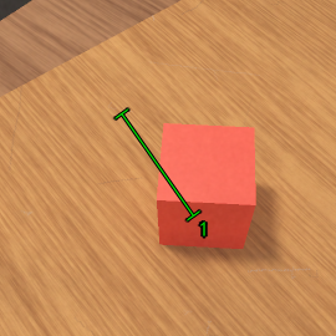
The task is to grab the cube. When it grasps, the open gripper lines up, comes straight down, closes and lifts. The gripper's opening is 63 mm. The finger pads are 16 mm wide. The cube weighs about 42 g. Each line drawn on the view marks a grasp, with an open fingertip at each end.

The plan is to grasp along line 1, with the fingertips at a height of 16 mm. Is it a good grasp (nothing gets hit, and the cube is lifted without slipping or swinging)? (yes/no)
no
